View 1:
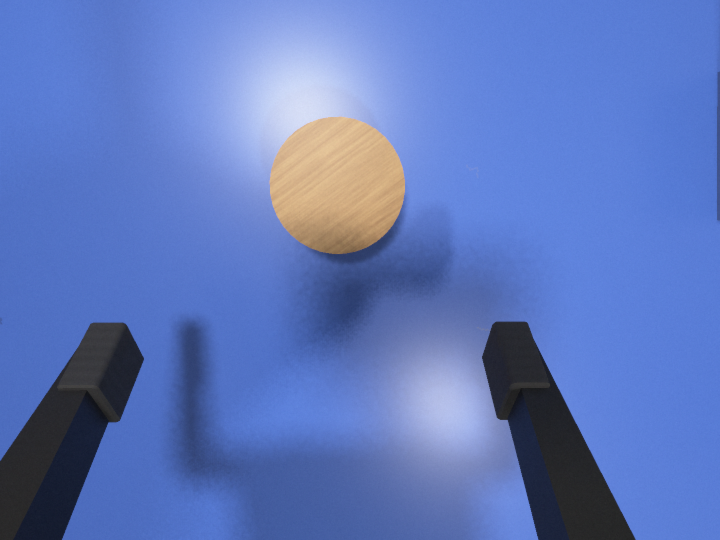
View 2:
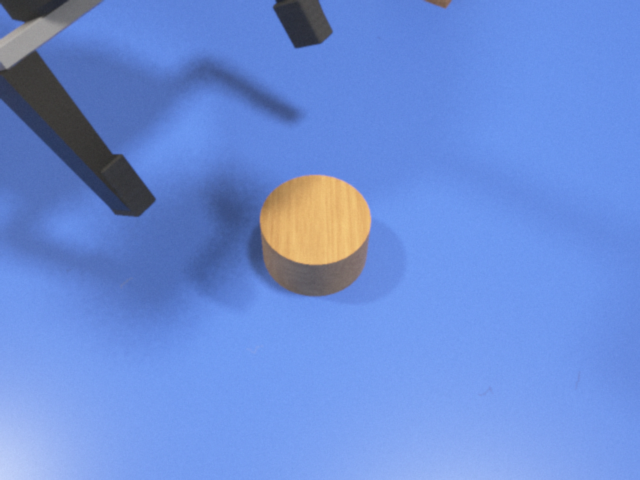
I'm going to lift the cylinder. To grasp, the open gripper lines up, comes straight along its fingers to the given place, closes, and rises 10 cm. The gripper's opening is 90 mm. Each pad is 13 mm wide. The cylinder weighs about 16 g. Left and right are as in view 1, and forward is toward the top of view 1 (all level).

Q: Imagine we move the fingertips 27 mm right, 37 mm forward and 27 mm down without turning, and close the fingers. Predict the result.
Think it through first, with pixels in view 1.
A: Open fingertips: (257, 195) and (553, 195)
Their height above the table: 18 mm
Way in: clear.
The fingers overlap it by 10 mm from their tips.
Width at the pads: 39 mm
Once gripped, the pads press on it head-on.
Weight: about 16 g
Center of mass: (338, 187)
The pads can hold that.
Answer: It's held firmly, and lifts cleanly.

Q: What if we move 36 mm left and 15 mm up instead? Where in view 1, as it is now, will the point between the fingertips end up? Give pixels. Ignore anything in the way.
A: (145, 362)

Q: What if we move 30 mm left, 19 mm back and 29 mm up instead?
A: (152, 475)
